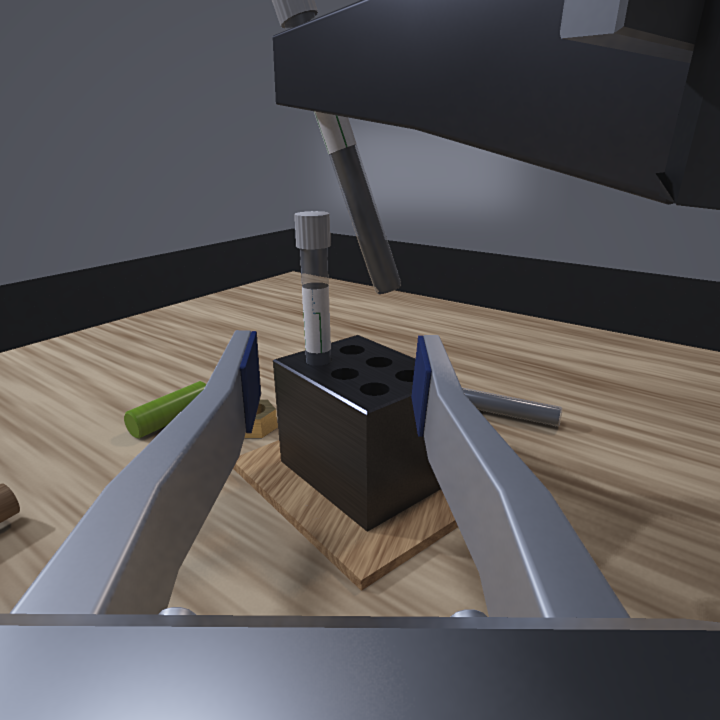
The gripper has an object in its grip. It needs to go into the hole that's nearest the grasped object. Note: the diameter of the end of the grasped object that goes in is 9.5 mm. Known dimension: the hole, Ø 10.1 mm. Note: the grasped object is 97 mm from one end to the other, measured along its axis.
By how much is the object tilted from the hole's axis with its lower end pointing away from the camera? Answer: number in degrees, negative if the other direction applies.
-3
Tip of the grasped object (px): [389, 289]
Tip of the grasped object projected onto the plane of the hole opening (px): [388, 364]
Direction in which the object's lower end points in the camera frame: [0.33, 0.89, 0.31]
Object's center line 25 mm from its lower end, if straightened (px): [389, 215]
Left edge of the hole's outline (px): [365, 361]
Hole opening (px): [379, 362]

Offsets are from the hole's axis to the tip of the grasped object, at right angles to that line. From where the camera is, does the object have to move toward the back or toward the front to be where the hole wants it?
back

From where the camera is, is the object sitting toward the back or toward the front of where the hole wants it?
front
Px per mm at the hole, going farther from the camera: 1.1
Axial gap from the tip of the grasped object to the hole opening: 2.84 cm

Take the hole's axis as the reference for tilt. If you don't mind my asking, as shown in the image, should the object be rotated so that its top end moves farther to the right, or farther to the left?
Its top end should move 19° farther to the right.
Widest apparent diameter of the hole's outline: 27 px
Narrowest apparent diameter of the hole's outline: 11 px
